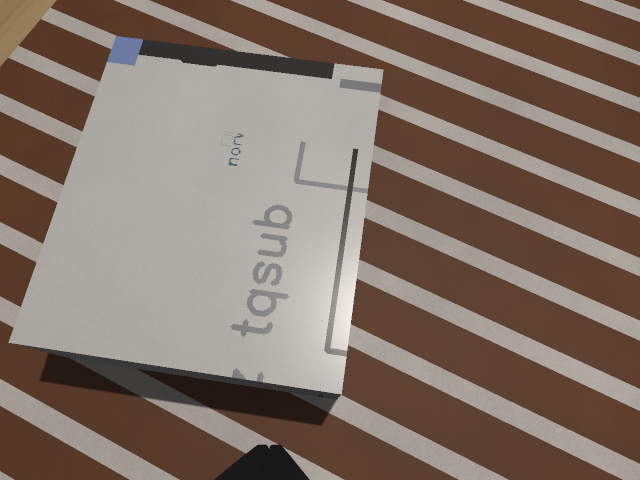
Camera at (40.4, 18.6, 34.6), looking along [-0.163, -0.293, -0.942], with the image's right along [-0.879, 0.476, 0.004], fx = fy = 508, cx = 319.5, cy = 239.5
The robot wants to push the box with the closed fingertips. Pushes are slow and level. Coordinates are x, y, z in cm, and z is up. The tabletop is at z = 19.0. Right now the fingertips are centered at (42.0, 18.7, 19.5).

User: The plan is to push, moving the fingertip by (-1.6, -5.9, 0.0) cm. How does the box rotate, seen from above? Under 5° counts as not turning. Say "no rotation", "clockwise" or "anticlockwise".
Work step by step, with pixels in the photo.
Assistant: The push goes from (269, 453) to (232, 246).
In the photo, it goes mostly up.
The center of mass is at (225, 215). Projected to the push's height, it's at (231, 228).
The push's line passes through the center of mass.
Pushing up, through the center of mass, slides it with almost no turn.
Answer: no rotation

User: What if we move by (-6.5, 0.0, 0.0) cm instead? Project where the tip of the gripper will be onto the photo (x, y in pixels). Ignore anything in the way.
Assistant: (467, 339)

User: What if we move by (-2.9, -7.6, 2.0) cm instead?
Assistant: (235, 154)
